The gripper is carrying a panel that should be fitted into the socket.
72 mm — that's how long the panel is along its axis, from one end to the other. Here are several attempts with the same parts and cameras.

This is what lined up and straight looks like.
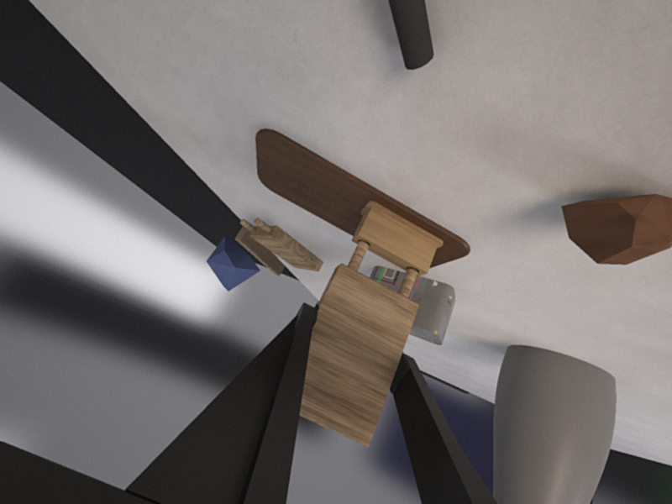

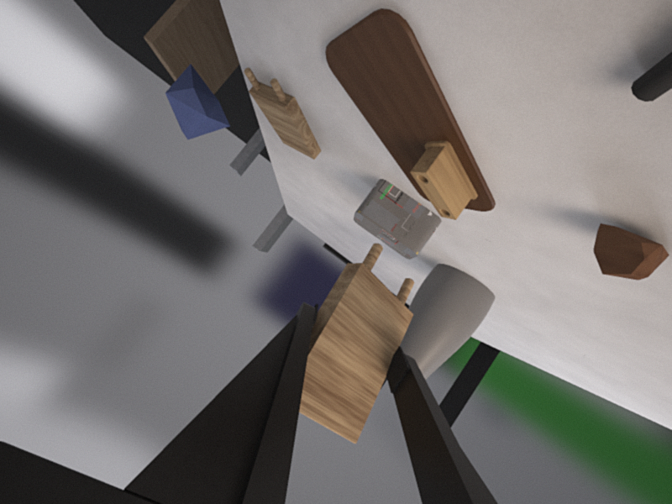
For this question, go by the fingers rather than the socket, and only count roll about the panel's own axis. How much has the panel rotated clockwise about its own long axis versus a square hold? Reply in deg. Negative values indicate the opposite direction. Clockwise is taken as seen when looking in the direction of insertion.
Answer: 23

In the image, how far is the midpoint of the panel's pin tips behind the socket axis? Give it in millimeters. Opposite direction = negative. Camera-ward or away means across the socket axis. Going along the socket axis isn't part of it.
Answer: -5

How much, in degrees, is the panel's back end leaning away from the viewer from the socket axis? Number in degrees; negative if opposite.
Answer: -18

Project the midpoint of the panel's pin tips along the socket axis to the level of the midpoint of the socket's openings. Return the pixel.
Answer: x=442, y=196
